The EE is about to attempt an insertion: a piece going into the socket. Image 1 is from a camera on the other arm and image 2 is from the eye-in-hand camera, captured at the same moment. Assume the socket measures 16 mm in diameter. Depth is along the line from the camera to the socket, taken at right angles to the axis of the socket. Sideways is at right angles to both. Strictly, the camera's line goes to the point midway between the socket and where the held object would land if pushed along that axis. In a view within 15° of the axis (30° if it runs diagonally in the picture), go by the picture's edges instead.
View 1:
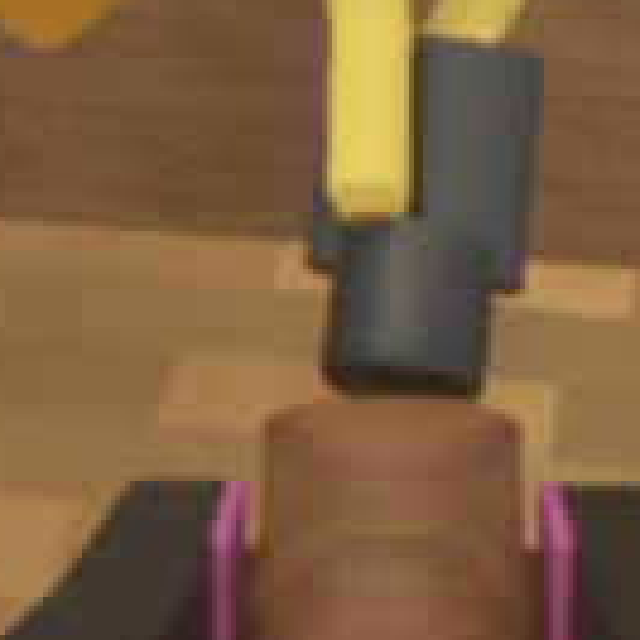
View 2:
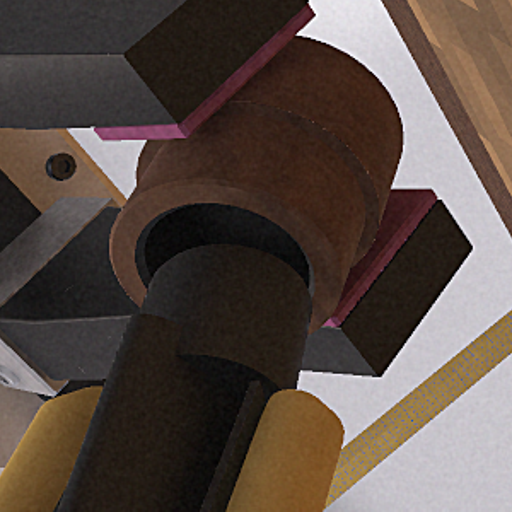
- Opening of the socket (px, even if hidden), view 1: (392, 423)
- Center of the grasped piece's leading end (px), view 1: (400, 387)
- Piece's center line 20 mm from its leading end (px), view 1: (425, 177)
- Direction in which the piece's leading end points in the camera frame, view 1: [-0.12, 0.88, -0.46]
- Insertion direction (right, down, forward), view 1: [-0.01, 0.91, -0.42]
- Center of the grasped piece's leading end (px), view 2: (233, 296)
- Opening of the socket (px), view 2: (225, 271)
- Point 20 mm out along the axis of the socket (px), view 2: (148, 435)
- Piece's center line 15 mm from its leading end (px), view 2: (195, 429)
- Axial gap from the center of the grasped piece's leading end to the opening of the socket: 3.5 mm
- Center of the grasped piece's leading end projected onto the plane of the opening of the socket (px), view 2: (244, 271)
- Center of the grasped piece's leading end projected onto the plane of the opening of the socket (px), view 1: (400, 427)
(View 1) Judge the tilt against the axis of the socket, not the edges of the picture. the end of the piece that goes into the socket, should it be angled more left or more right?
right
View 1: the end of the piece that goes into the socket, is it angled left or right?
left
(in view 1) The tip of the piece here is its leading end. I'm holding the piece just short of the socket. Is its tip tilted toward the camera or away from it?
Toward the camera.
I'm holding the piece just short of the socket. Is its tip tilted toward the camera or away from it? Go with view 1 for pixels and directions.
Toward the camera.
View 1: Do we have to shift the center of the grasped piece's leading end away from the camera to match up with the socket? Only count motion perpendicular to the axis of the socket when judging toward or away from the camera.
No
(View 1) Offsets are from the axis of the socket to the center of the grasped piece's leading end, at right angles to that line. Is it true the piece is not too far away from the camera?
No
